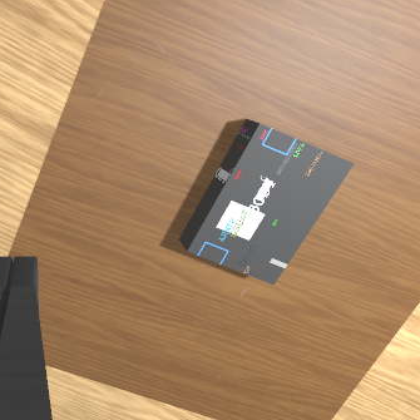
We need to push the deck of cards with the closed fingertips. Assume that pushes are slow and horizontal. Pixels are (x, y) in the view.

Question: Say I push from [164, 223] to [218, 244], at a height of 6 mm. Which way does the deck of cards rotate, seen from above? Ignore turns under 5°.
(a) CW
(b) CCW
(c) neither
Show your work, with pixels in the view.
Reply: In the view, it goes mostly right.
The center of mass is at [260, 204].
The push's line passes below the center of mass.
Pushing right, below the center of mass, turns it counterclockwise.
Answer: b
